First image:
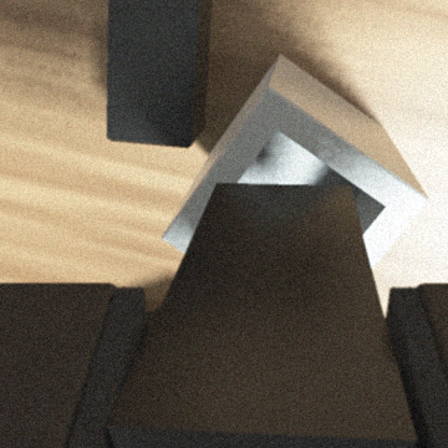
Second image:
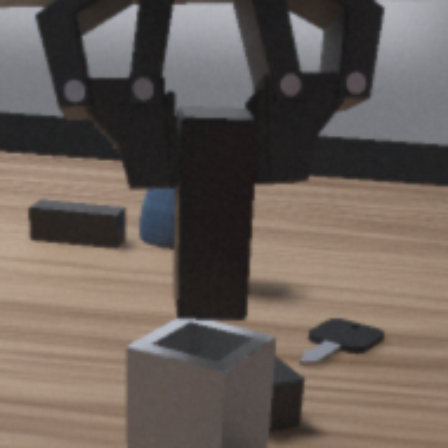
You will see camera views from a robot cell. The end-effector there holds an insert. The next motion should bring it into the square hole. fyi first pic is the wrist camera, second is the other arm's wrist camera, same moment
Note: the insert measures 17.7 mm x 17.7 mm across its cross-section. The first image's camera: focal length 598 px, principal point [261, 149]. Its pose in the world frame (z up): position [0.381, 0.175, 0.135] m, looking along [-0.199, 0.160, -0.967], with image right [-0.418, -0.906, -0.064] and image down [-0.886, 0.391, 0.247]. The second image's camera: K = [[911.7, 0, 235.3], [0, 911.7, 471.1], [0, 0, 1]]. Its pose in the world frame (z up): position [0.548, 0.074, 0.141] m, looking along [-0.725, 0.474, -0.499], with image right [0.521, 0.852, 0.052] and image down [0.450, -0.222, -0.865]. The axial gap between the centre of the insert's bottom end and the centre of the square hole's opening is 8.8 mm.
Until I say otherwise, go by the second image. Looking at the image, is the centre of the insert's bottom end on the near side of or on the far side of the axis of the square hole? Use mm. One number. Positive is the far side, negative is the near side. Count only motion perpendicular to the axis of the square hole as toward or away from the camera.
0.2
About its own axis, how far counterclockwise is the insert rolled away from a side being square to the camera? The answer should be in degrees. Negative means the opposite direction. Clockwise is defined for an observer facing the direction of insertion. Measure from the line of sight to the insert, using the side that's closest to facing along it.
6
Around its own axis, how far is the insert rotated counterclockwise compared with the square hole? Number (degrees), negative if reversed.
35
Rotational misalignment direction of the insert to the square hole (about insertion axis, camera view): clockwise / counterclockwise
counterclockwise
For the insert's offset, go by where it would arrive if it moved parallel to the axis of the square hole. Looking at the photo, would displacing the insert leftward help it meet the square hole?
Yes
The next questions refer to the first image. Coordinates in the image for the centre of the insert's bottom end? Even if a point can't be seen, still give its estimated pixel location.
[282, 243]
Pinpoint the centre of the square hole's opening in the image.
[292, 220]
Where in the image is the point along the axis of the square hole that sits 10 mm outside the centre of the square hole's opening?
[291, 246]
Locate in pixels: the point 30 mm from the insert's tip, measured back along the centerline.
[272, 377]
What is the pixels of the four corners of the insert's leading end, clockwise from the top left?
[223, 186], [342, 189], [338, 298], [225, 294]
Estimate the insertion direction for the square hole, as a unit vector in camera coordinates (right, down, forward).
[0.06, -0.25, 0.97]
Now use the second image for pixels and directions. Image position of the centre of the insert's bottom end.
[208, 309]
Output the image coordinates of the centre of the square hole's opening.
[203, 340]
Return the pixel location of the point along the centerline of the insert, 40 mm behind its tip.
[215, 150]
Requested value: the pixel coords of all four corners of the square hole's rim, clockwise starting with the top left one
[150, 344], [189, 321], [254, 337], [217, 361]
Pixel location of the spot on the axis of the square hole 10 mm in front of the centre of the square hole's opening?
[204, 304]
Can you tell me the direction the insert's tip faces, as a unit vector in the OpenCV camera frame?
[-0.05, 0.86, 0.50]
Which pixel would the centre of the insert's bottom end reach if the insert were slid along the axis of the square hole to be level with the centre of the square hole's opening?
[207, 340]
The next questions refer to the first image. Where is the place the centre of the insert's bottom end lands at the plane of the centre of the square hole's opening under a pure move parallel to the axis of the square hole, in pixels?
[284, 220]
